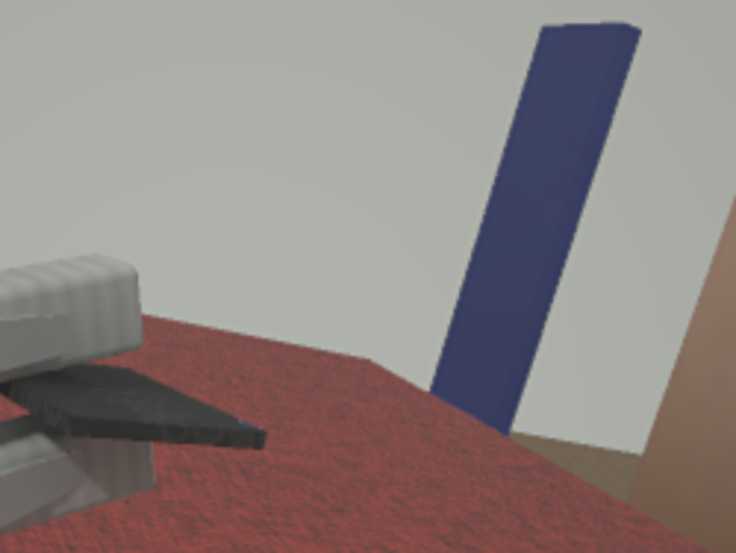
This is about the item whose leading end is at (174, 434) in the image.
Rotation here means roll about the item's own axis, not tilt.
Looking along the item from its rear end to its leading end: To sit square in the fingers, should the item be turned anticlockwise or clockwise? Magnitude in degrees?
Clockwise, 18°
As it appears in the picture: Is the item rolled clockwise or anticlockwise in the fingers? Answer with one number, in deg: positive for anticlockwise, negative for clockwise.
-18
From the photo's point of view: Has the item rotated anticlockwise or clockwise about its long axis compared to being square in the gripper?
Clockwise
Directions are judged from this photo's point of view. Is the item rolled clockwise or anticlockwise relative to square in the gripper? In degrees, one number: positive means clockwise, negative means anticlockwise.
18
